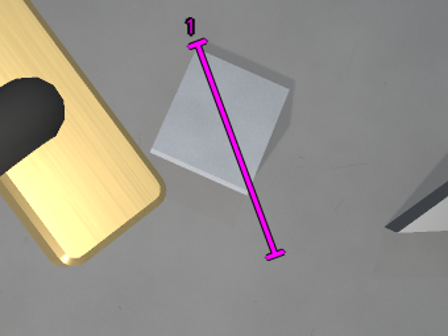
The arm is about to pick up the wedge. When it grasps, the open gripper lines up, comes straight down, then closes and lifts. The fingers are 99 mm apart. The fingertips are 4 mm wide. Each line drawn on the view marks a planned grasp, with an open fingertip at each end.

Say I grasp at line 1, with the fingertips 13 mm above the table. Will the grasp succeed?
No
